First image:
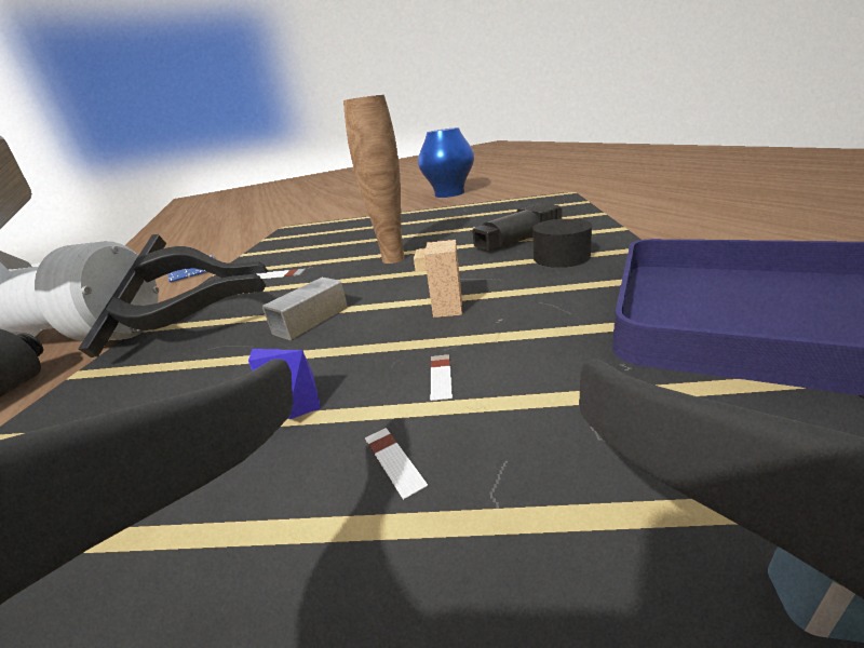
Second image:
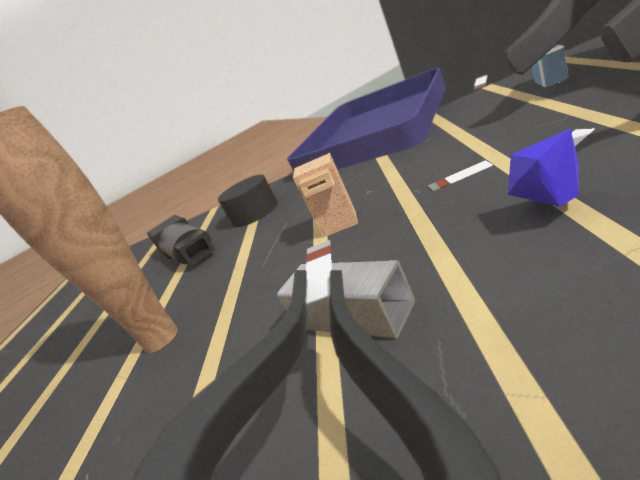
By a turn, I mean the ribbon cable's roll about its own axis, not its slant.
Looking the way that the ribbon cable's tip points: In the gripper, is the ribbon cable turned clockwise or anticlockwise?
anticlockwise
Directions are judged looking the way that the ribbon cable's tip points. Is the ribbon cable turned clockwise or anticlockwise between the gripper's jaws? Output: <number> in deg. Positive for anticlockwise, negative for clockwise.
24.1
